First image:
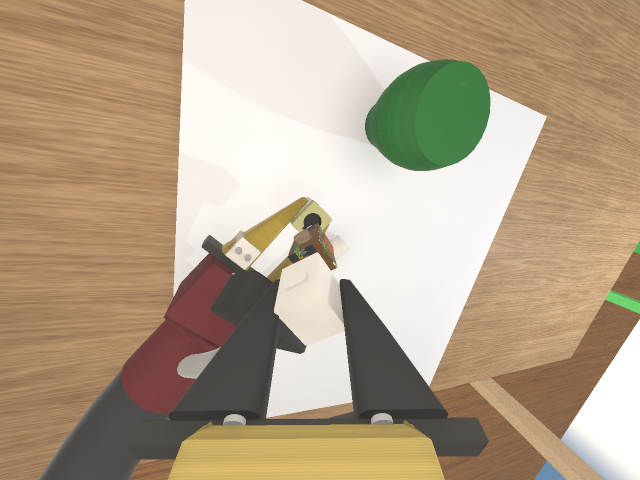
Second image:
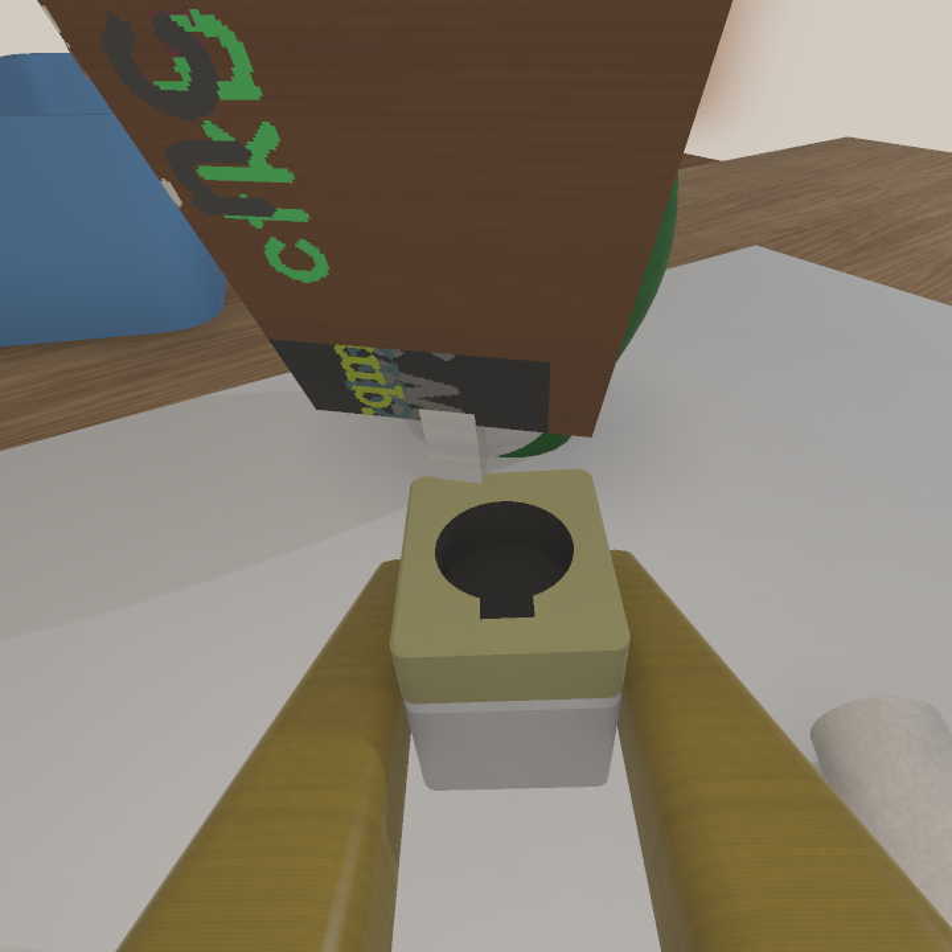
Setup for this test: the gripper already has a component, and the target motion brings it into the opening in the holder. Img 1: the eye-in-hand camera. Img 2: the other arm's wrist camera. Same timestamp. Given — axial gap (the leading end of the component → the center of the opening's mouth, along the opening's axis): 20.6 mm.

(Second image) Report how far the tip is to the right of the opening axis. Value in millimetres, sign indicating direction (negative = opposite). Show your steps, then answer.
Tip at (480, 392), opening at (503, 546)
Gap along the axis ≈ 20.6 mm
Pushed straight in, it lands at (493, 583)
Its miss has a component of 12.2 px to the left
Scale that way ≈ 10.36 px/mm
Offset = 12.2 / 10.36 = 1.2 mm
Answer: -1.2

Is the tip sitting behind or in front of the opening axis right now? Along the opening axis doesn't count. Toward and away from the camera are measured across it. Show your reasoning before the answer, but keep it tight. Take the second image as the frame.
The second image: tip at (480, 392), opening at (503, 546)
The first image: tip at (313, 233), opening at (312, 222)
Let g be the gap along the axis, d the offset away from the second image's camera, and s the offset to the right in the second image
s ≈ -1.2 mm
In the second image it looks 11.1 mm out along the axis: 0.7 g + 0.71 d + 0.01 s = 11.1
In the first image it looks 4.7 mm across the axis (down is positive): -1.0 d - 0.01 s = 4.7
Solving: g = 20.6 mm, d = -4.7 mm
Answer: In front

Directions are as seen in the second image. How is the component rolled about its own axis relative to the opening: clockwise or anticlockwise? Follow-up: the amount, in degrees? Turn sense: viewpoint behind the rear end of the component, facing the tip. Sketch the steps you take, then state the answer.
Across its tip, its midline runs from (404, 385) to (559, 399)
Matched to the opening, that would run from (402, 397) to (559, 387)
So it's rolled about 12° clockwise
Answer: Clockwise, 12°

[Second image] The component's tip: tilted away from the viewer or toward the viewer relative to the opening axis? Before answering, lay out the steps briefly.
If it were straight, the component would be seen about 59° from end-on
It's seen about 41° from end-on
Its rear end leans 59 - 41 = 18° toward the viewer, so its tip points away from the viewer
Answer: Away
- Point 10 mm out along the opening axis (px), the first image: (315, 225)
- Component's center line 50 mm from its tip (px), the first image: (312, 281)
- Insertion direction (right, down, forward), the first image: [-0.26, -0.29, 0.92]
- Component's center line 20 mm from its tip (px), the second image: (451, 98)
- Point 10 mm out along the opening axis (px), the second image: (499, 467)
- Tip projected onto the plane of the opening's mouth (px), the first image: (307, 225)
